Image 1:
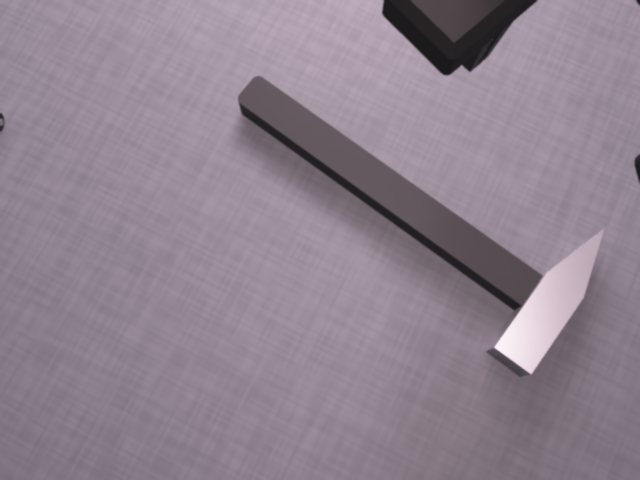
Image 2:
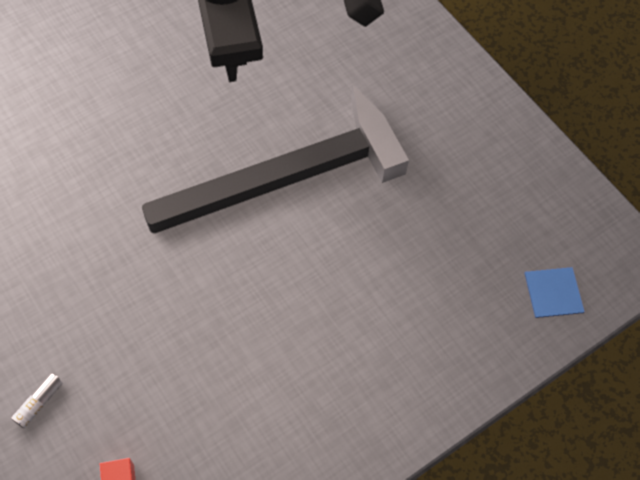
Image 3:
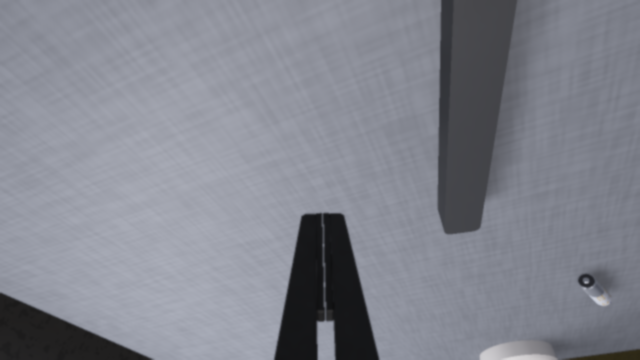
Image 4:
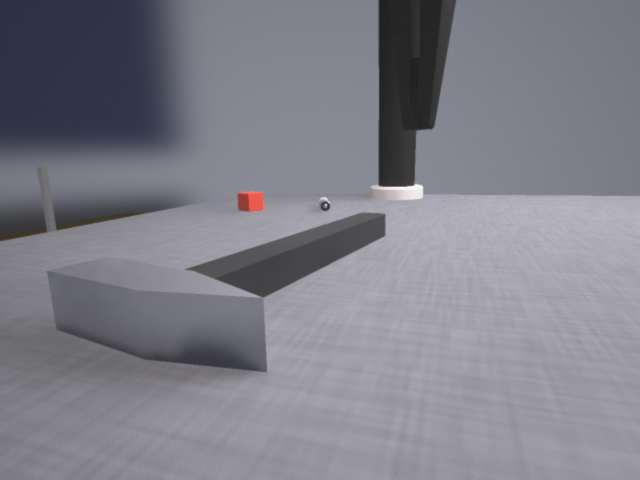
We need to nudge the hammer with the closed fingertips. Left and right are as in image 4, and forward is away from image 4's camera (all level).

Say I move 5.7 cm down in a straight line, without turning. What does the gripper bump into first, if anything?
Nothing
